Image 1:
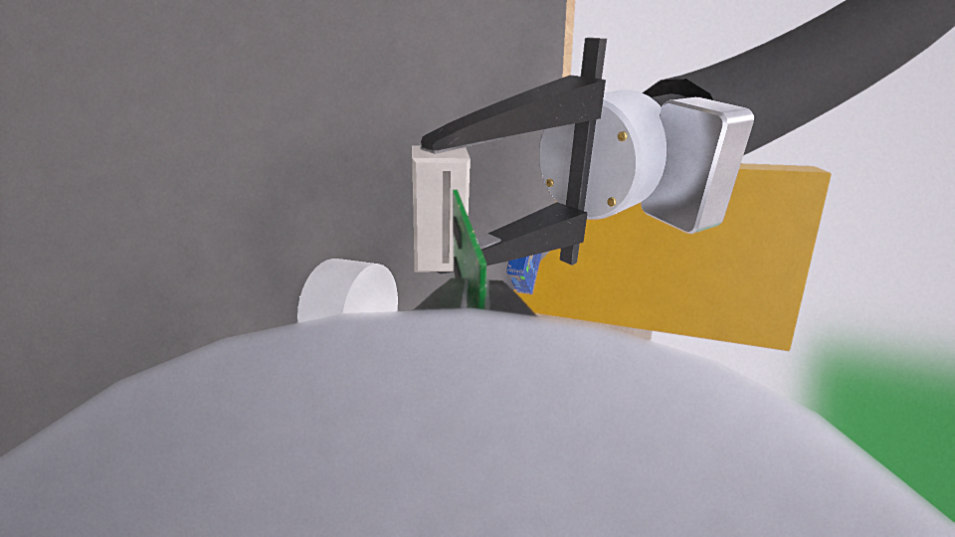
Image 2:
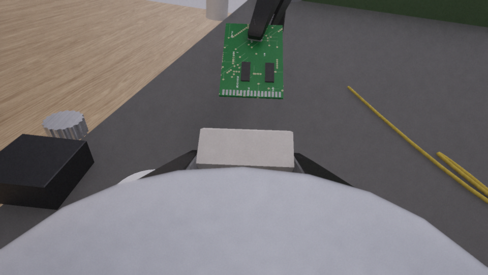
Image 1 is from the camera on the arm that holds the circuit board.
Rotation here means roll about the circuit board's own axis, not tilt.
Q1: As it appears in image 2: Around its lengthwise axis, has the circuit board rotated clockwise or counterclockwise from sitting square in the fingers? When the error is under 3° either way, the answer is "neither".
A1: neither
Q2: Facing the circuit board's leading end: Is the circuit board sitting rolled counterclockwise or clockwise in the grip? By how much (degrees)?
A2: 1° clockwise
